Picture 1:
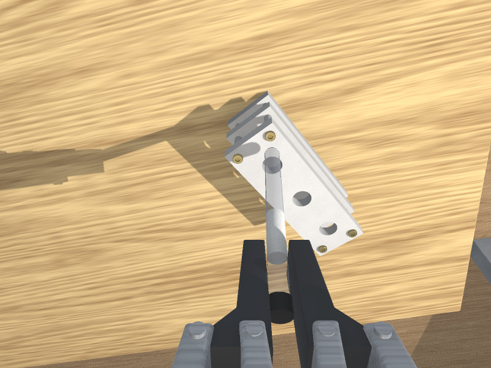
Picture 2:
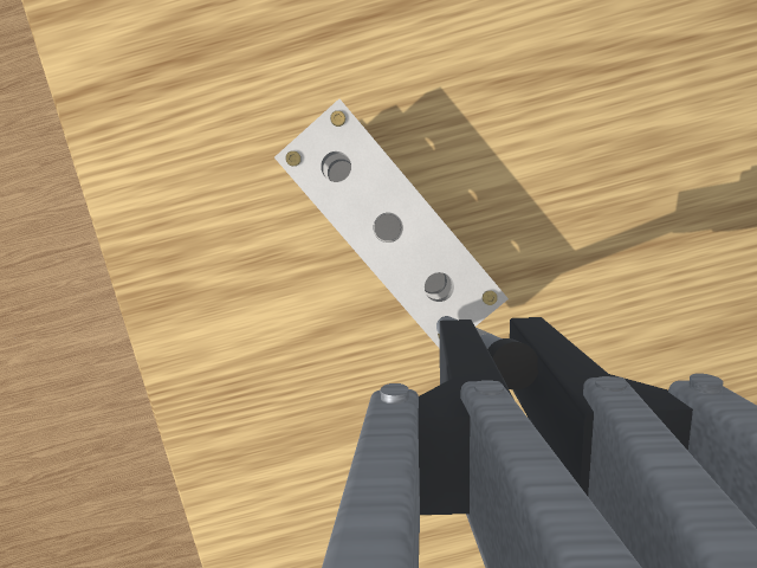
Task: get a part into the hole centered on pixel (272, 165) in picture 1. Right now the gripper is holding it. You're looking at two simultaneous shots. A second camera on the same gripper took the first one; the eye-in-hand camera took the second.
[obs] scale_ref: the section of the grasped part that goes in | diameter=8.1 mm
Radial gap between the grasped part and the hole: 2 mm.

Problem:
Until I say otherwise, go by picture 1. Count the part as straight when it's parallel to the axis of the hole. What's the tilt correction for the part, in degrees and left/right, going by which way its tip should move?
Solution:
2° left
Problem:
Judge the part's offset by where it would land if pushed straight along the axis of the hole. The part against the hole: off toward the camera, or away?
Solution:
toward the camera
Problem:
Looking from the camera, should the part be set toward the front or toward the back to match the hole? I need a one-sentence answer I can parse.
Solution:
It should be set toward the back.
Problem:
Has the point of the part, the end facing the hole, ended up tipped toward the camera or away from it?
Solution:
Toward the camera
